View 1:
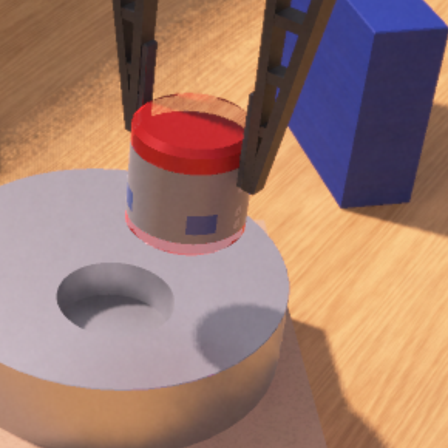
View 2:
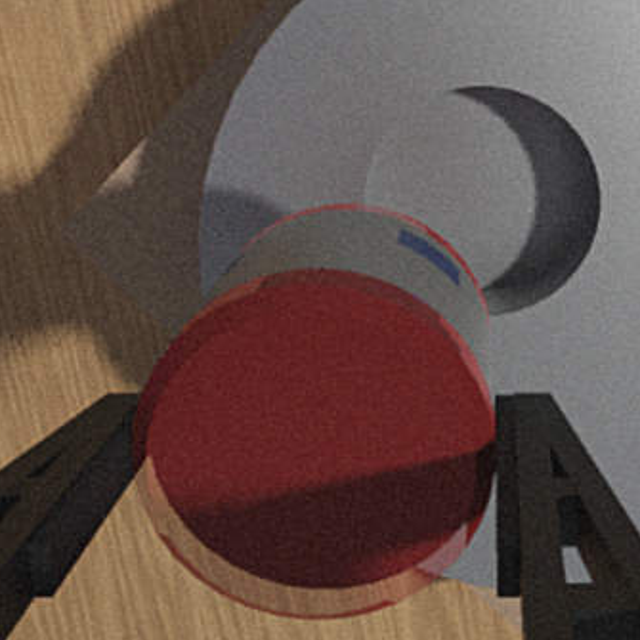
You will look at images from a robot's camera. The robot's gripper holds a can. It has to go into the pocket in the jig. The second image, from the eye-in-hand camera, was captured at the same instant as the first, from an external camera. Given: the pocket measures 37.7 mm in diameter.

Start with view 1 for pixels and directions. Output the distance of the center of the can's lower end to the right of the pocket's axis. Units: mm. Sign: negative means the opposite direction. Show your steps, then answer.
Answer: Leading end at (184, 224), pocket at (115, 298)
Gap along the axis ≈ 33.5 mm
Pushed straight in, it lands at (174, 310)
Its miss has a component of 60.1 px right
Scale that way ≈ 3.18 px/mm
Offset = 60.1 / 3.18 = 18.9 mm
Final answer: 18.9
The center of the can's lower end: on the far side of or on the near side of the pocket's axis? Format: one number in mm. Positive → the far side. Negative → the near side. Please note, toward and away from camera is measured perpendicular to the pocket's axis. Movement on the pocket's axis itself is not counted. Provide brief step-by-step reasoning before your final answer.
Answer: View 1: leading end at (184, 224), pocket at (115, 298)
View 2: leading end at (352, 333), pocket at (482, 203)
Let g be the gap along the axis, d the offset away from view 1's camera, and s the offset to the right in view 1
s ≈ 18.9 mm
In view 1 it looks 23.9 mm out along the axis: 0.78 g + 0.63 d - 0.02 s = 23.9
In view 2 it looks -16.5 mm across the axis (right is positive): 0.63 d - 0.77 s = -16.5
Solving: g = 33.6 mm, d = -3.1 mm
Final answer: -3.1
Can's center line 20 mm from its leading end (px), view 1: (190, 168)
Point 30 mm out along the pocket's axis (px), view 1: (121, 222)
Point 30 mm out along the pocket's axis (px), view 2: (481, 256)
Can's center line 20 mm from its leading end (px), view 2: (332, 397)
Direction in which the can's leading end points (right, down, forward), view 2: [-0.02, -0.20, 0.98]
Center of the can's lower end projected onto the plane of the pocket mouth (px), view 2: (378, 260)
